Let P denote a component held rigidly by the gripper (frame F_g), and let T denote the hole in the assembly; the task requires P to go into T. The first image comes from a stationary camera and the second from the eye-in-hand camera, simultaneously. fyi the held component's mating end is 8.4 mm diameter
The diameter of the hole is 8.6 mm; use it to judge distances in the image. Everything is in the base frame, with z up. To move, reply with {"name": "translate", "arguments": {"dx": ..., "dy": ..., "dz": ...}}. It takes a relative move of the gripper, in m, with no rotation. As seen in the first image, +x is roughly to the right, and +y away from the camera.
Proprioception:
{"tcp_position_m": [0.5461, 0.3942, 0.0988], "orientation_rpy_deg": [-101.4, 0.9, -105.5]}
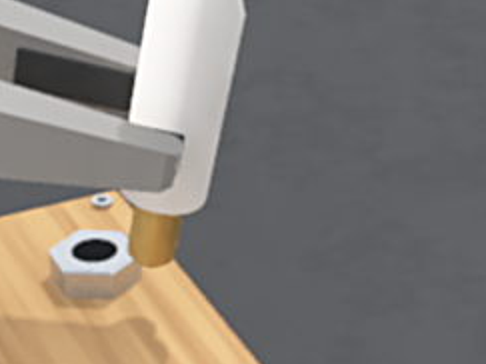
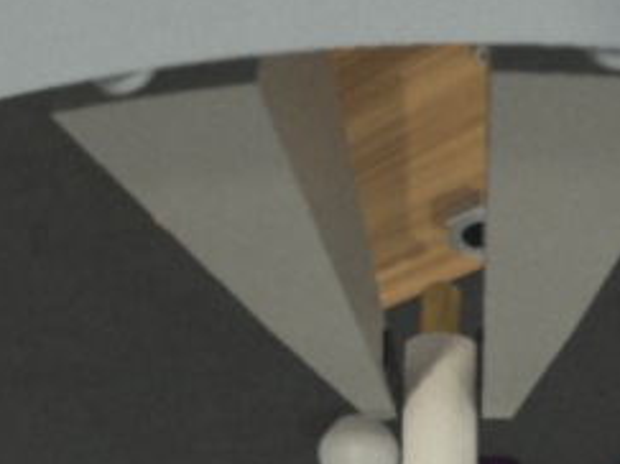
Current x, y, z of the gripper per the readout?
[0.5461, 0.3942, 0.0988]
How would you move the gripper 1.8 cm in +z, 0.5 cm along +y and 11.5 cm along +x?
{"name": "translate", "arguments": {"dx": 0.1150, "dy": 0.0050, "dz": 0.0180}}
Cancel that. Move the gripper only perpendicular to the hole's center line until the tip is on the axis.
{"name": "translate", "arguments": {"dx": -0.0090, "dy": 0.0115, "dz": 0.0000}}
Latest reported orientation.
[-101.4, 0.9, -105.5]
